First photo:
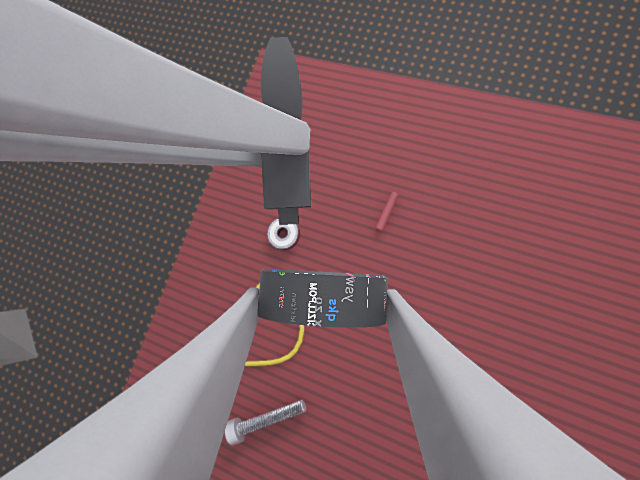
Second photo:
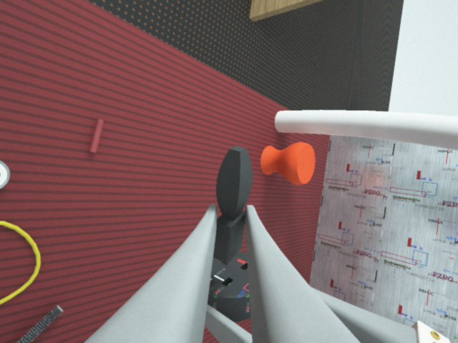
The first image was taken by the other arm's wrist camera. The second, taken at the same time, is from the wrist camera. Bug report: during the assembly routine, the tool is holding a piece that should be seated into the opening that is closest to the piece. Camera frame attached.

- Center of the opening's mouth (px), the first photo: (295, 270)
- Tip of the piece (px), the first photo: (289, 224)
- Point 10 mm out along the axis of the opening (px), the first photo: (297, 241)
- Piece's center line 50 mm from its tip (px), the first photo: (281, 79)
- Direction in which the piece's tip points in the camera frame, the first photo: [0.05, 1.00, 0.02]
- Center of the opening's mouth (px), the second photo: (227, 281)
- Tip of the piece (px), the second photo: (227, 260)
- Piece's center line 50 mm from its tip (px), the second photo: (235, 175)
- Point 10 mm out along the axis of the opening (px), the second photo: (227, 266)
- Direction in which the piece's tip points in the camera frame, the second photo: [-0.07, 0.92, 0.39]
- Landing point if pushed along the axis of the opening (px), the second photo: (226, 285)
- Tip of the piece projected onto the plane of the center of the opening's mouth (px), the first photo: (286, 270)
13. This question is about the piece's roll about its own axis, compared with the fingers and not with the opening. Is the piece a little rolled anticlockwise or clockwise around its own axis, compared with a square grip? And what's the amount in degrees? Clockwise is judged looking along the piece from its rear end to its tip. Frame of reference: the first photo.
Clockwise, 30°
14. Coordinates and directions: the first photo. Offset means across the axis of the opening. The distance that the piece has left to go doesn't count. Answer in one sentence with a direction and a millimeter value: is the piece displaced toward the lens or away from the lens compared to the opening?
It is displaced 1.0 mm toward the lens.
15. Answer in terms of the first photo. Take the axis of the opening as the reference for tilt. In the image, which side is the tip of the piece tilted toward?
Right
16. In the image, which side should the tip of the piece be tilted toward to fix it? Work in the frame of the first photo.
Left
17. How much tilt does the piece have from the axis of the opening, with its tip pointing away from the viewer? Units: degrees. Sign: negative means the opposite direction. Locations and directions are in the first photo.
7
